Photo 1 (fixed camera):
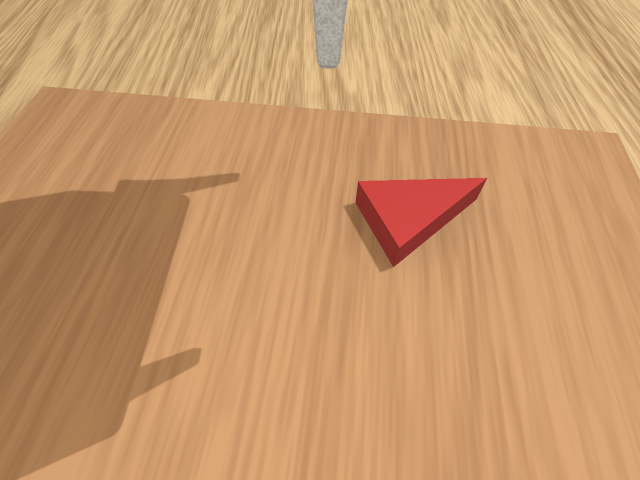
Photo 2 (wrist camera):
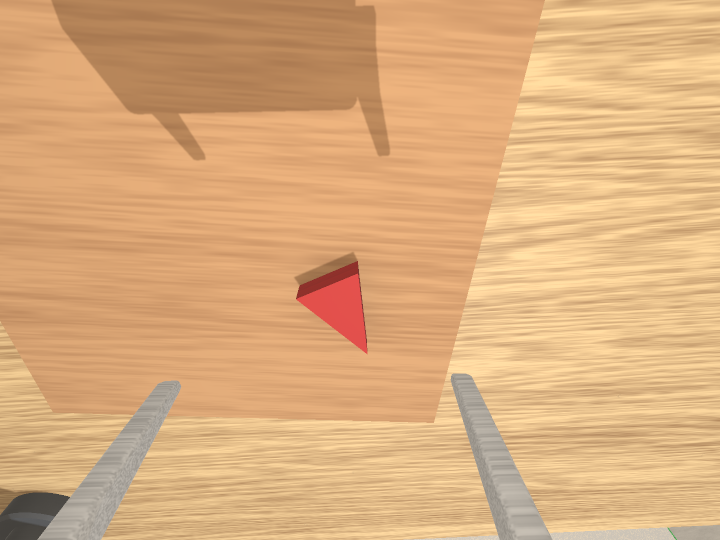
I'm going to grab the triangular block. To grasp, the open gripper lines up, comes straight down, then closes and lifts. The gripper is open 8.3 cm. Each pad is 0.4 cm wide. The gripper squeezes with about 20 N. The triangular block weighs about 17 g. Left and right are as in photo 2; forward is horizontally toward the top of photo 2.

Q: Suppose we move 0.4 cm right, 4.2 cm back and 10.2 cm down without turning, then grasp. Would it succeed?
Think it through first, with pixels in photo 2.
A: Open fingertips: (278, 305) and (407, 302)
Their height above the table: 0.7 cm
Way in: clear.
The fingers overlap it by 0.9 cm from their tips.
Width at the pads: 2.9 cm
Once gripped, the pads press on it about 20° from head-on.
Weight: about 17 g
Center of mass: (341, 303), 0.3 cm horizontally from the middle of where it's gripped
The pads can hold that.
Answer: Yes
